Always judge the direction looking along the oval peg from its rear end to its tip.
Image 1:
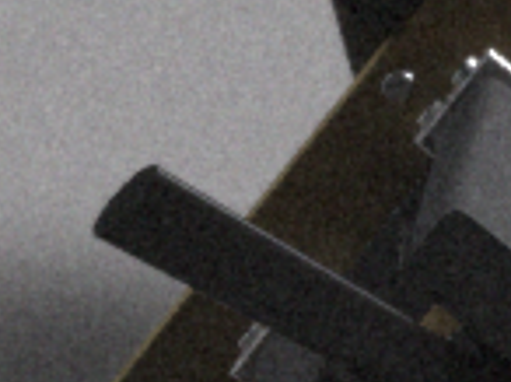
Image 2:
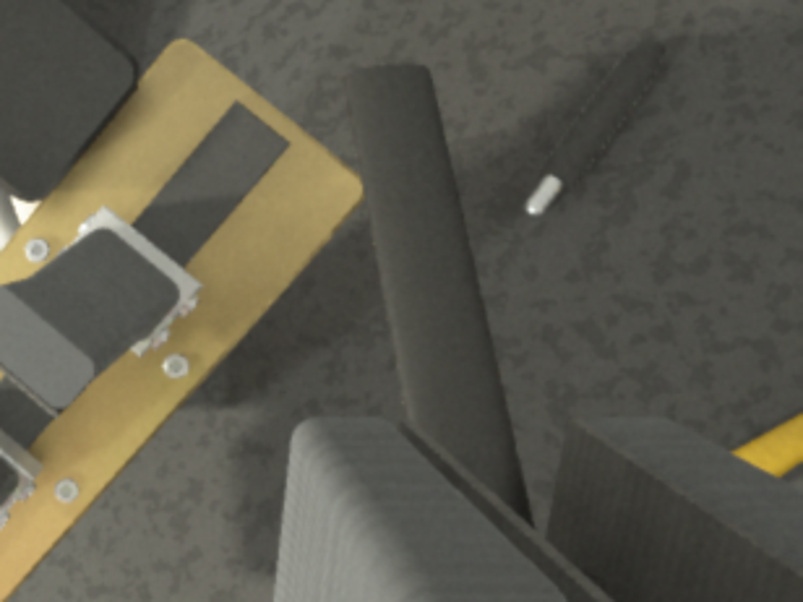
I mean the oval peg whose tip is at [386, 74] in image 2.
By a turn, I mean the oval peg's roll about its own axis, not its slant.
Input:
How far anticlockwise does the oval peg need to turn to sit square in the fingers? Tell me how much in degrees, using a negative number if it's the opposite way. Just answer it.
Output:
-7.1
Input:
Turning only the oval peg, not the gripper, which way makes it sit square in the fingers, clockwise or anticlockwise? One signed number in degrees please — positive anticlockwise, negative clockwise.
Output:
-7.1
